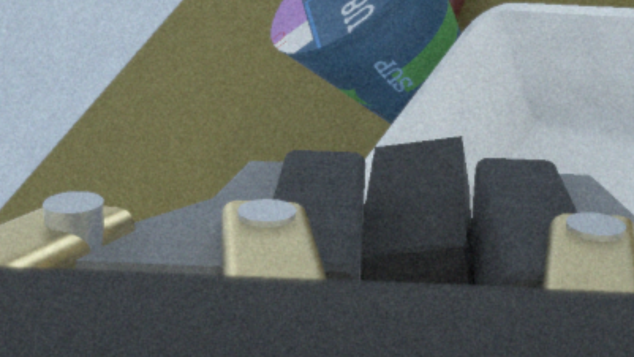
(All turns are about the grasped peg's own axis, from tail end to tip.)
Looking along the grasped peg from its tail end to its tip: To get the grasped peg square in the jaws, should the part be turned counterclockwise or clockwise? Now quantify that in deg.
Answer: 11.6° clockwise
